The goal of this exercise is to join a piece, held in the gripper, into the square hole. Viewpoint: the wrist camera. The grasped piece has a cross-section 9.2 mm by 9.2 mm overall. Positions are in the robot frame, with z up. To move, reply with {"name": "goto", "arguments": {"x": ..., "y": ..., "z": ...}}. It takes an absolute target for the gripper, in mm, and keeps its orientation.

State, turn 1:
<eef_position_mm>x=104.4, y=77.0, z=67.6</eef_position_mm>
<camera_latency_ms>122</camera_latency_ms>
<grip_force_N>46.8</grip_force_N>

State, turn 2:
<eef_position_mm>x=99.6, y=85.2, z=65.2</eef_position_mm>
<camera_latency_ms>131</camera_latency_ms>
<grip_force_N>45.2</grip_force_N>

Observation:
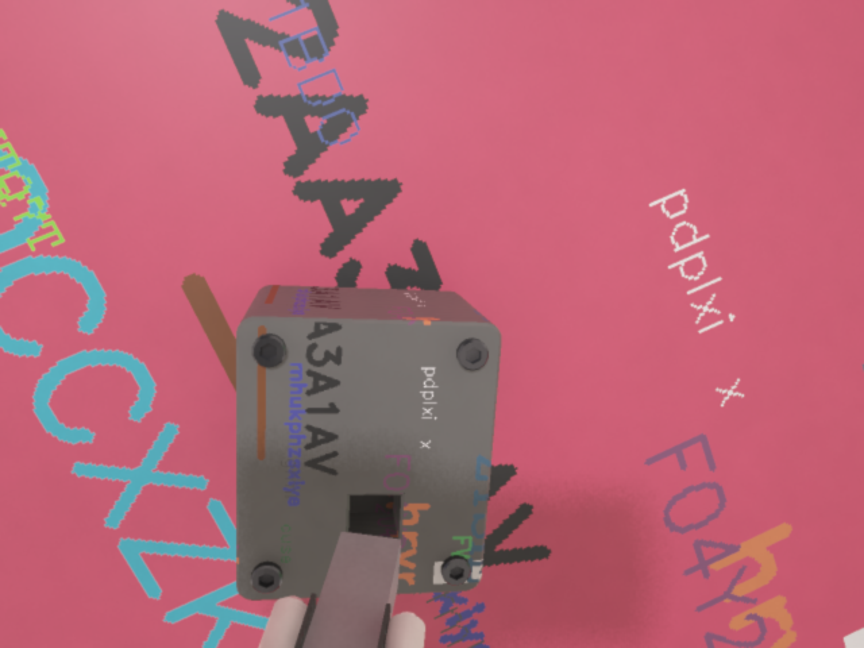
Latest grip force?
45.2 N

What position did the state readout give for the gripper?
x=99.6, y=85.2, z=65.2

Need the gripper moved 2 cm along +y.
{"name": "goto", "arguments": {"x": 99.6, "y": 105.2, "z": 65.2}}

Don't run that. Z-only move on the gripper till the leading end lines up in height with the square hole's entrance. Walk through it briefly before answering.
Now at x=99.6, y=85.2, z=65.2
Move by x=0.0, y=0.0, z=-18.4
x: 99.6 + 0.0 = 99.6
y: 85.2 + 0.0 = 85.2
z: 65.2 - 18.4 = 46.8
=> {"name": "goto", "arguments": {"x": 99.6, "y": 85.2, "z": 46.8}}
